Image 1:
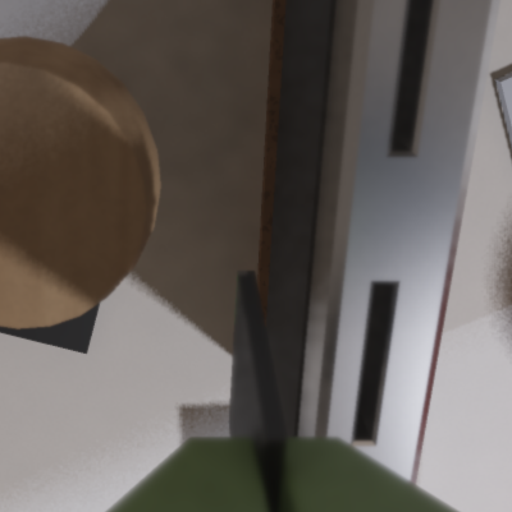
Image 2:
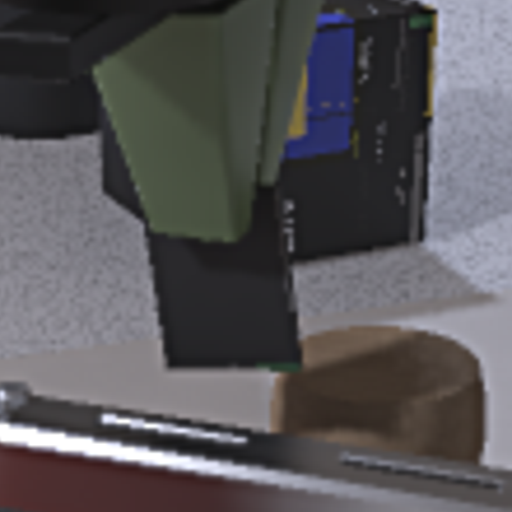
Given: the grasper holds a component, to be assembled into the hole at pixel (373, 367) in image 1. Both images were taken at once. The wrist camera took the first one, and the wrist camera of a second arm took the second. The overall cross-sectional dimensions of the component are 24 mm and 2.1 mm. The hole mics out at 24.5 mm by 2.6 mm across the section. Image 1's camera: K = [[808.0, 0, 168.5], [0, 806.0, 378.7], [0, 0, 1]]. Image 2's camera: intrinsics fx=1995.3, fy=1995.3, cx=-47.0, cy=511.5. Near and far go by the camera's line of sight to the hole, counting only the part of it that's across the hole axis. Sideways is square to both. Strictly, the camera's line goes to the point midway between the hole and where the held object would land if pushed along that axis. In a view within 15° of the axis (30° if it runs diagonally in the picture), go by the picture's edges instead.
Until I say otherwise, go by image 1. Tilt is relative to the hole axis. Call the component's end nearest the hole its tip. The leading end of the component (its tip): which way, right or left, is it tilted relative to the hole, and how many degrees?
Right, 3°
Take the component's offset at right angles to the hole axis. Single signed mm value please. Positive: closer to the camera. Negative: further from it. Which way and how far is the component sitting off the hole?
11.1
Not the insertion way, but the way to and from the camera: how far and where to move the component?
11.1 mm farther from the camera
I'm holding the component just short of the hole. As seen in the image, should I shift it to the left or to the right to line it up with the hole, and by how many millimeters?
To the right, 16.0 mm
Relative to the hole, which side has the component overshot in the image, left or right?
Left
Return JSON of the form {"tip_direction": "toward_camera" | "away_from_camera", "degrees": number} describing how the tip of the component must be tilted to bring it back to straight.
{"tip_direction": "away_from_camera", "degrees": 8}
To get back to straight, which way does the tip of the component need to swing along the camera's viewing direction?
Away from the camera
